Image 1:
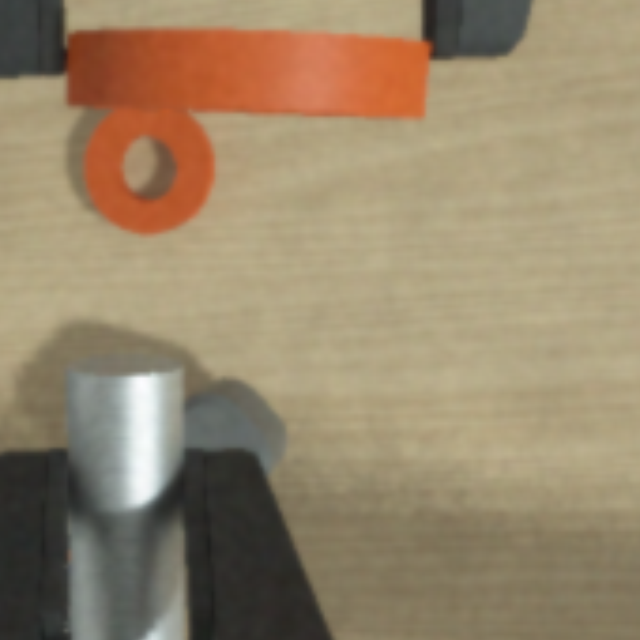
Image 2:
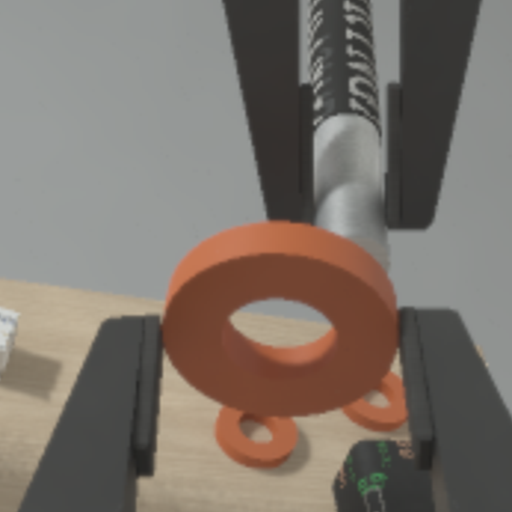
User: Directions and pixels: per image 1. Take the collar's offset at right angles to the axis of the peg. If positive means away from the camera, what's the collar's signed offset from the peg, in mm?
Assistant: -16 mm
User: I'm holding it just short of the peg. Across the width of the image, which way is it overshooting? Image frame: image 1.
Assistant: To the right.
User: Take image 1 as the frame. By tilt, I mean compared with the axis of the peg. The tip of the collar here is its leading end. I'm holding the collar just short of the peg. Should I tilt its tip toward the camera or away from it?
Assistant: Away from the camera.
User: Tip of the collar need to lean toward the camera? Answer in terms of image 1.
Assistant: No
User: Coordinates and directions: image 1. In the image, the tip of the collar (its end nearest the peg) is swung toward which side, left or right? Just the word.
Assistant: left
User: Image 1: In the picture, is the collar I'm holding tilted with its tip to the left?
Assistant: Yes
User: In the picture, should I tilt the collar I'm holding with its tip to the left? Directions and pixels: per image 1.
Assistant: No
